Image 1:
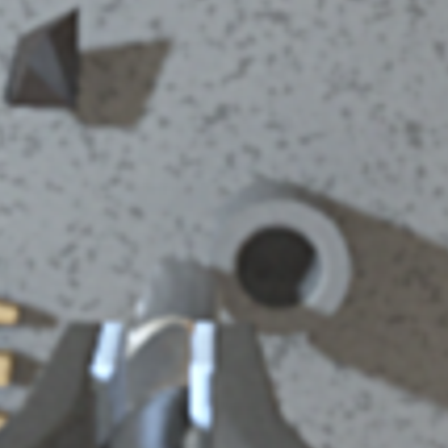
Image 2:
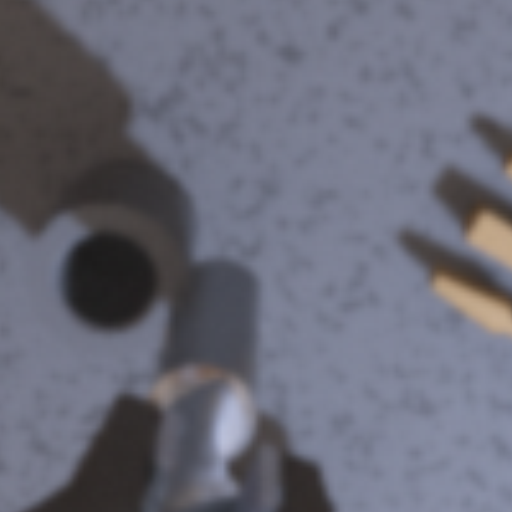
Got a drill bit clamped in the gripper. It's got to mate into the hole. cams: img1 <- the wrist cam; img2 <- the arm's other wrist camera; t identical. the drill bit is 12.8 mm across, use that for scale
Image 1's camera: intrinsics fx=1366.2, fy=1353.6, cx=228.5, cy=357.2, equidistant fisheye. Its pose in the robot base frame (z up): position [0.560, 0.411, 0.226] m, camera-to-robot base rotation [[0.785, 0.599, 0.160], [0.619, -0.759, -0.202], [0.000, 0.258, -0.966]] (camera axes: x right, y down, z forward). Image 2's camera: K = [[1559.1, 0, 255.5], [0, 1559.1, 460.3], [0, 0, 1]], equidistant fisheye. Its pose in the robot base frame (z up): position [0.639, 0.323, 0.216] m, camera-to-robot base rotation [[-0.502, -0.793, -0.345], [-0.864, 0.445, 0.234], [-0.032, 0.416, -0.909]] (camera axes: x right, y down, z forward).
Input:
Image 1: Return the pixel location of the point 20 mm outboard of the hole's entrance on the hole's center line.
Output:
[284, 294]
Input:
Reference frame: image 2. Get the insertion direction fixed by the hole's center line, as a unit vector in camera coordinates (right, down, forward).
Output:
[0.03, -0.42, 0.91]
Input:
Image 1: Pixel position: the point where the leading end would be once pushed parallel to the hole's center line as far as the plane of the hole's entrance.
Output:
[183, 293]
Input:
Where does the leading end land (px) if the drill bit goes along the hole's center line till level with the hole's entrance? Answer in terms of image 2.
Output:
[219, 296]
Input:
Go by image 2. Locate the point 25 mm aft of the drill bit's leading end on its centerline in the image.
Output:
[209, 361]
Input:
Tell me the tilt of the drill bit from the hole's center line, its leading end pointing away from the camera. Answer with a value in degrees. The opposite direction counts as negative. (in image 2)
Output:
0
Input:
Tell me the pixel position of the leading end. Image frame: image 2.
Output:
[219, 298]
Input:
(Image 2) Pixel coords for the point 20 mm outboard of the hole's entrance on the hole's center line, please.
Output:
[87, 329]
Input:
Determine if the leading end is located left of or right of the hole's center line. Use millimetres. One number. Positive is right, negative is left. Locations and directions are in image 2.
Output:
16.2
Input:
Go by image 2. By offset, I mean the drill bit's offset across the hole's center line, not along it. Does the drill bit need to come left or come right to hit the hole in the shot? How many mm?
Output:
Left, 16.2 mm
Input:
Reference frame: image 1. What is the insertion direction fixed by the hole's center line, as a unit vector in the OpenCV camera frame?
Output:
[0.00, -0.26, 0.97]
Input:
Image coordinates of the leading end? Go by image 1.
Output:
[183, 294]
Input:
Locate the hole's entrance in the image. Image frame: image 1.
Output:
[279, 269]
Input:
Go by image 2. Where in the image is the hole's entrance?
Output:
[105, 282]
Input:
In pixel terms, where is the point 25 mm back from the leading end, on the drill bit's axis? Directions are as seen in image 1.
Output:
[177, 331]
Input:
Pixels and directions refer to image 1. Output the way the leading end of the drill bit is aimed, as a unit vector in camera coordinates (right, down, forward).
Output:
[0.00, -0.26, 0.97]
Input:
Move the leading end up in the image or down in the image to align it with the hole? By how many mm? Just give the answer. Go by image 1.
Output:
4.1 mm up
